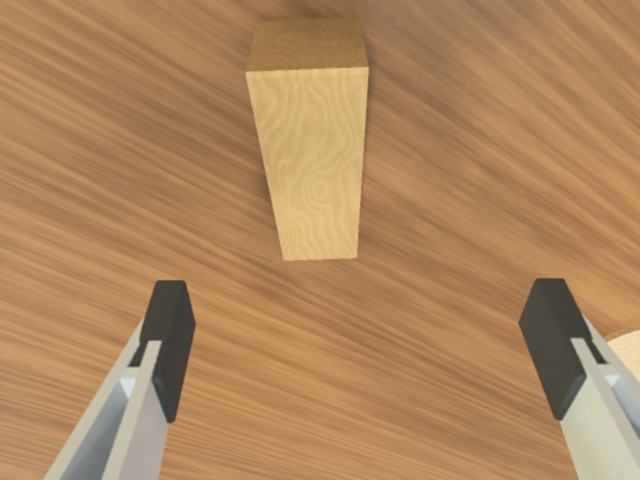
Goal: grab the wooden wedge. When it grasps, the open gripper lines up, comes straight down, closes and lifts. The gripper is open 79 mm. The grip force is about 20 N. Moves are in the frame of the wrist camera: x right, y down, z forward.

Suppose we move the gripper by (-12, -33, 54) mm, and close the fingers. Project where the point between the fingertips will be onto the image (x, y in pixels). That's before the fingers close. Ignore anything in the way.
(312, 187)

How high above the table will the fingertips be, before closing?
41 mm

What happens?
The fingers miss it, and close on air.
